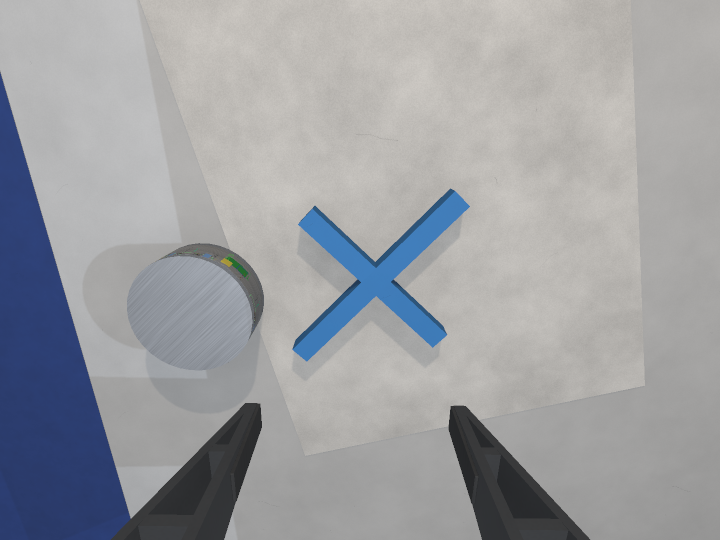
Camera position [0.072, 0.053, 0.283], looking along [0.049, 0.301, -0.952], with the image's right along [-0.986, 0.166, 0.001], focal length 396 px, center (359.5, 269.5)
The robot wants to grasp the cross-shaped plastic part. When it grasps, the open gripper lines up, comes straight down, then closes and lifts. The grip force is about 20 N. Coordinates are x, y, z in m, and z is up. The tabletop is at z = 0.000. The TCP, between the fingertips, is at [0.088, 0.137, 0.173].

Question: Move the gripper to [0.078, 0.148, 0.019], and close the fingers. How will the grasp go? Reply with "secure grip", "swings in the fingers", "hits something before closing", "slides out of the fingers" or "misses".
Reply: misses

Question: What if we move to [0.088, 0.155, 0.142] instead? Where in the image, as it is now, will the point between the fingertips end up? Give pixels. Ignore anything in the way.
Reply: [363, 402]

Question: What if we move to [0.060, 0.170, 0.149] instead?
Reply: [436, 434]

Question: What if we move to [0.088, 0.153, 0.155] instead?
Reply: [362, 418]

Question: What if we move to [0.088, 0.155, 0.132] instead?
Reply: [363, 388]
